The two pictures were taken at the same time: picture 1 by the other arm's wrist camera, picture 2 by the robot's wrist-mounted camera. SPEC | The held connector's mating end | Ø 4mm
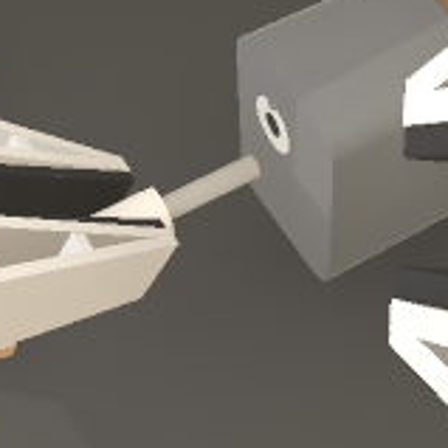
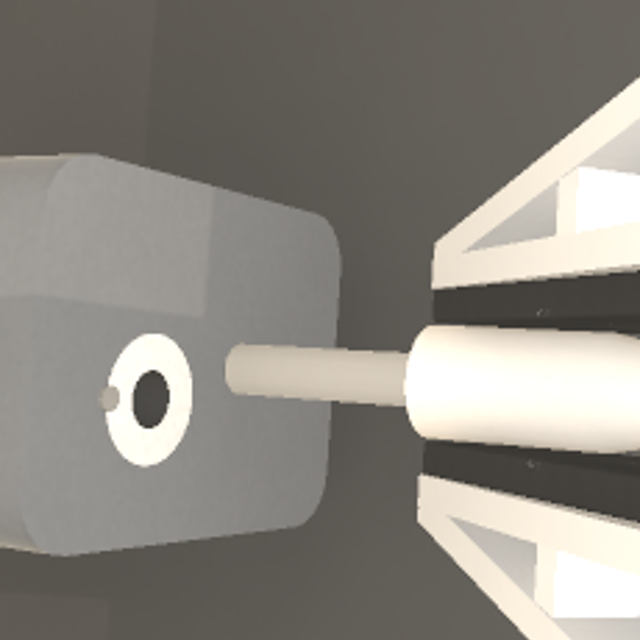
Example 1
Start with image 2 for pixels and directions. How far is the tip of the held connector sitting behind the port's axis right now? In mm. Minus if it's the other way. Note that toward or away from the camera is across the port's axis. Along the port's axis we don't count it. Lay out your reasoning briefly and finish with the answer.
Image 2: tip at (234, 368), port at (150, 399)
Image 1: tip at (257, 164), port at (272, 124)
Let g be the gap along the axis, d the offset away from image 2's camera, and s the offset downward in image 2
s ≈ -3.0 mm
In image 2 it looks 6.3 mm out along the axis: 0.77 g + 0.63 d + 0.01 s = 6.3
In image 1 it looks 4.8 mm across the axis (down is positive): 0.56 d - 0.83 s = 4.8
Solving: g = 4.8 mm, d = 4.1 mm
Final answer: 4.1
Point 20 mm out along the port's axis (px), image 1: (166, 175)
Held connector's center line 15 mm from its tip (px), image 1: (178, 202)
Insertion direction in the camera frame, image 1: [0.83, -0.41, 0.39]
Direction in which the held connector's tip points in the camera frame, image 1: [0.83, -0.41, 0.38]
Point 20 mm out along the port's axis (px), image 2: (368, 417)
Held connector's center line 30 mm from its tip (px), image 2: (584, 391)
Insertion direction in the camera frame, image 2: [-0.88, -0.03, 0.47]
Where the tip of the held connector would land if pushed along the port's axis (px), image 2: (186, 365)
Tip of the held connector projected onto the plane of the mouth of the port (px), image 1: (282, 152)

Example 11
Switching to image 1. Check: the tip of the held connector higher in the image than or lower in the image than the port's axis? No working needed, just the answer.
Lower

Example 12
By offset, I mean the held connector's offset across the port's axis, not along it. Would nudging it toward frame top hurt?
No
